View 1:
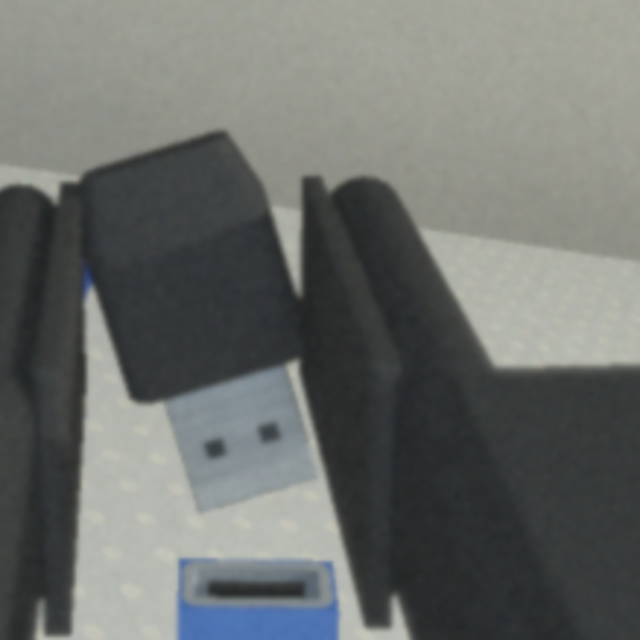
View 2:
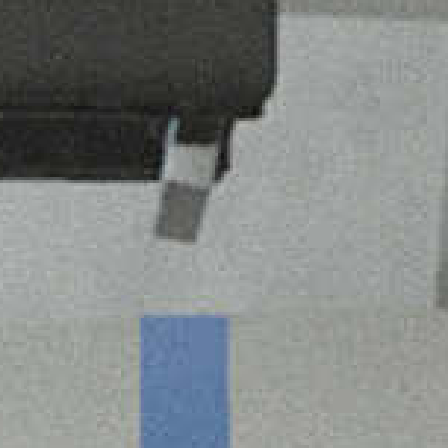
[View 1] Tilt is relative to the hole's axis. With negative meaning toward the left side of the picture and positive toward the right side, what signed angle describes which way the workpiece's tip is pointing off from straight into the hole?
+17.0°
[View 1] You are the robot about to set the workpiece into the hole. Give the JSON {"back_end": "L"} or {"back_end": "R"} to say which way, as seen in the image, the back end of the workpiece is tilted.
{"back_end": "L"}
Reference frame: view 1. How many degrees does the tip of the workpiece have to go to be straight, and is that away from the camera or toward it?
8.3°, away from the camera
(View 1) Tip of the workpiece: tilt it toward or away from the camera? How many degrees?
Away, 8.3°
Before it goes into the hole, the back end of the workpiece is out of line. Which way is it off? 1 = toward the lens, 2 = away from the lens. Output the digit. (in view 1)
2
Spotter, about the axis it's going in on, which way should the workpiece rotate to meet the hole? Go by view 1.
Clockwise
